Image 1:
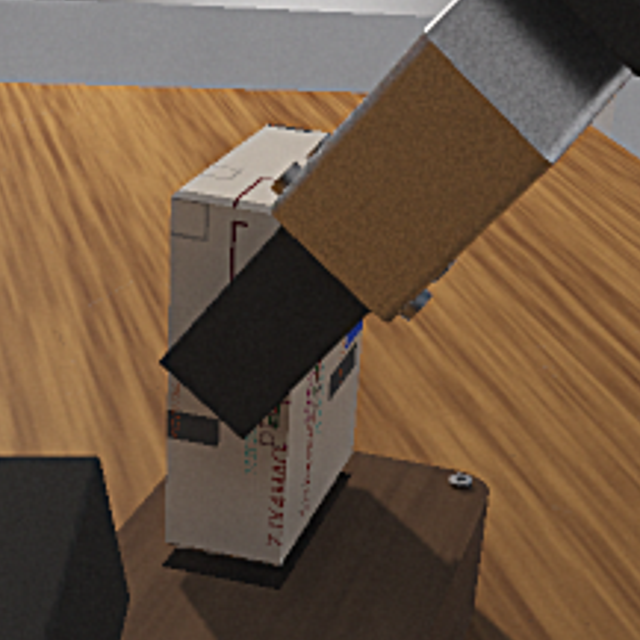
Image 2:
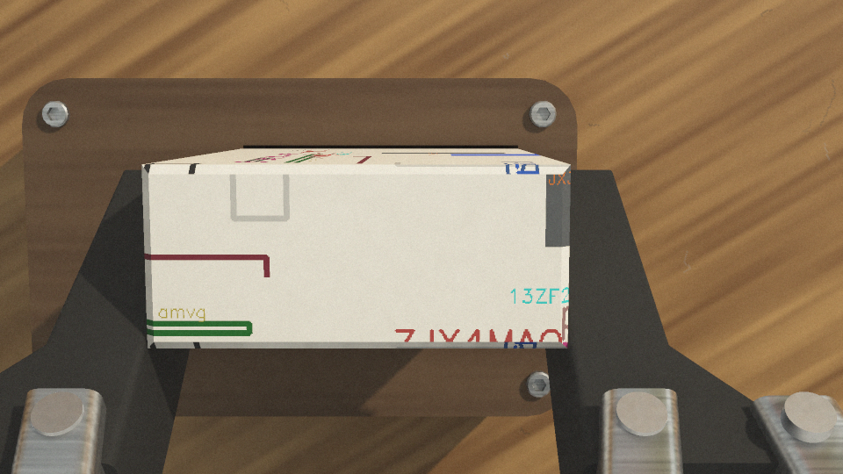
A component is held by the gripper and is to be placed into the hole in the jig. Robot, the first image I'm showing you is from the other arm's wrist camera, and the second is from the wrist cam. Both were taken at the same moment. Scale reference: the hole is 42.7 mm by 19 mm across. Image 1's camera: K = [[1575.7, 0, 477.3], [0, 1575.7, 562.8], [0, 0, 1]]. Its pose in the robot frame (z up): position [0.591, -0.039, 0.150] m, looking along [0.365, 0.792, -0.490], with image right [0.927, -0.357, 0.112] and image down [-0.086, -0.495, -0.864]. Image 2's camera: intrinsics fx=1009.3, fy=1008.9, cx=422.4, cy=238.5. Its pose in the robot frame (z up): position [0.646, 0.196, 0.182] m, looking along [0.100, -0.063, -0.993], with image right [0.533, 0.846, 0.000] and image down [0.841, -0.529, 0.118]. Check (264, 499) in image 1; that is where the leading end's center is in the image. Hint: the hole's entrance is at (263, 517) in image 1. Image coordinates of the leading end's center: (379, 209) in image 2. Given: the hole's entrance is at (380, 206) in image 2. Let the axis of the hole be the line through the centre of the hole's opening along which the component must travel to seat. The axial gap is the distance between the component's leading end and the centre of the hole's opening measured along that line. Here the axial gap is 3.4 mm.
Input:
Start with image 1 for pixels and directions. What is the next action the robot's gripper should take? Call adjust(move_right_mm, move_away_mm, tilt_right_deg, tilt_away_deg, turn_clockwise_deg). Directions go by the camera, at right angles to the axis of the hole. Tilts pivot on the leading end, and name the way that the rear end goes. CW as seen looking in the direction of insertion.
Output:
adjust(-0.1, 0.0, 0, 0, 0)

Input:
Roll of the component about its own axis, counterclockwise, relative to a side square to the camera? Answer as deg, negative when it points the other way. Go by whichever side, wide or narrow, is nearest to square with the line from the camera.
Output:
-16

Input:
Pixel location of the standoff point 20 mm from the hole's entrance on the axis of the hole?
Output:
(268, 406)

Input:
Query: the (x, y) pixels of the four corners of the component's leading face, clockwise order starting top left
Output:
(254, 441), (345, 458), (276, 565), (172, 545)

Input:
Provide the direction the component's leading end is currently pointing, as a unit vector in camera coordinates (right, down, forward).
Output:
[-0.11, 0.86, 0.49]

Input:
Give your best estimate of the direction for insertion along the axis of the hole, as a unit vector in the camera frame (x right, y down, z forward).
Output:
[-0.11, 0.86, 0.49]

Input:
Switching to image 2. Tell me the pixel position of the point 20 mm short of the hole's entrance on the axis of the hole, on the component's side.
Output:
(374, 218)

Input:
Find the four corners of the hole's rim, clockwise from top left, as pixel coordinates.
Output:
(243, 145), (518, 145), (516, 266), (245, 266)

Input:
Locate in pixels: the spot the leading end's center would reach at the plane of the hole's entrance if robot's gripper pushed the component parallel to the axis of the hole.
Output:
(380, 207)

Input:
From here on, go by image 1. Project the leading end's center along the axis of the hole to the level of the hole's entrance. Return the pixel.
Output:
(263, 517)
